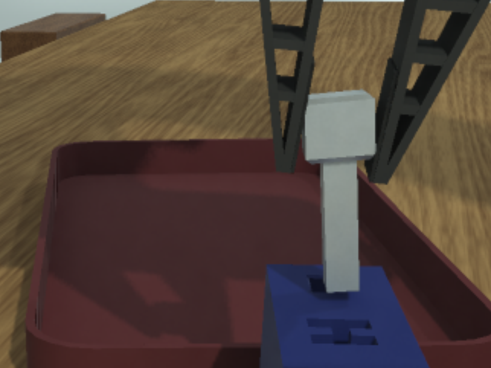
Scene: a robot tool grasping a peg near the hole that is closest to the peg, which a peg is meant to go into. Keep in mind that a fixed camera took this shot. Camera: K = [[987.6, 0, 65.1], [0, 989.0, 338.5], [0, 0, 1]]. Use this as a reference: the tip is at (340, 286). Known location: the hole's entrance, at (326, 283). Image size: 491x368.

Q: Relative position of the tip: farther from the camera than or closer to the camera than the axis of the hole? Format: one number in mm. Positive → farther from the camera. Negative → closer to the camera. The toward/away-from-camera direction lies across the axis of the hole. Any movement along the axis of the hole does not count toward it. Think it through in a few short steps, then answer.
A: Tip at (340, 286), hole at (326, 283)
Gap along the axis ≈ 2.2 mm
Pushed straight in, it lands at (339, 296)
Its miss has a component of 11.6 px closer to the camera
Scale that way ≈ 1.64 px/mm
Offset = 11.6 / 1.64 = 7.1 mm
Answer: -7.1
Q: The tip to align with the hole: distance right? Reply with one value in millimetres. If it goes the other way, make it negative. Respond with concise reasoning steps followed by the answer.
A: Tip at (340, 286), hole at (326, 283)
Gap along the axis ≈ 2.2 mm
Pushed straight in, it lands at (339, 296)
Its miss has a component of 14.5 px right
Scale that way ≈ 4.78 px/mm
Offset = 14.5 / 4.78 = 3.0 mm
Answer: -3.0
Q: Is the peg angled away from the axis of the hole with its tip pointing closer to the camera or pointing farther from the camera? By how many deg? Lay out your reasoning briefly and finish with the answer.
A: Tip at (340, 286)
30 mm back along its center line: (337, 143)
If it were straight, that would be at (354, 145)
The difference has a component of 3.0 px farther from the camera
At about 1.11 px/mm, that's 3.0 / 1.11 = 2.7 mm
Its top leans asin(2.7 / 30) = 5° that way, so its tip points closer to the camera
Answer: closer, 5°
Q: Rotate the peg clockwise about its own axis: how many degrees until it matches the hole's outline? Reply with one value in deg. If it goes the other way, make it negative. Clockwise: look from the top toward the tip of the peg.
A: -2
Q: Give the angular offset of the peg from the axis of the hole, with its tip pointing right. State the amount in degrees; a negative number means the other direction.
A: 6
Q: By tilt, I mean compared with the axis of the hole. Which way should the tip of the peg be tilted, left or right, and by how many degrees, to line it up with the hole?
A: Left, 6 degrees
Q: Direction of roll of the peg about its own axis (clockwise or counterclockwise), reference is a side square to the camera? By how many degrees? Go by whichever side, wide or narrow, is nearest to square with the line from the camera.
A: counterclockwise, 5°
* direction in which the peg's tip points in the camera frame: [0.11, 0.95, 0.29]
